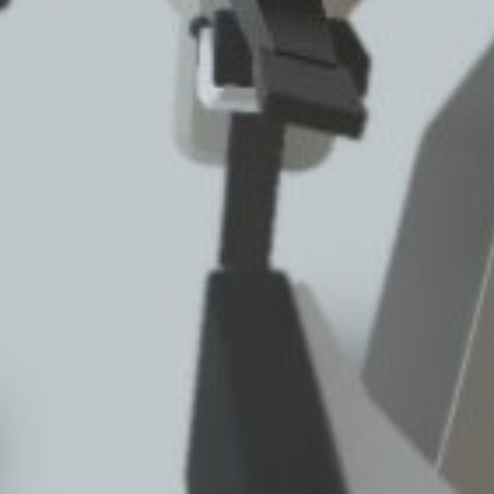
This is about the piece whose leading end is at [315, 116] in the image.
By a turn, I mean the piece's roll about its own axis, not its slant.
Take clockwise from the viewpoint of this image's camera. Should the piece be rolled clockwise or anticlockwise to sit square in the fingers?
anticlockwise
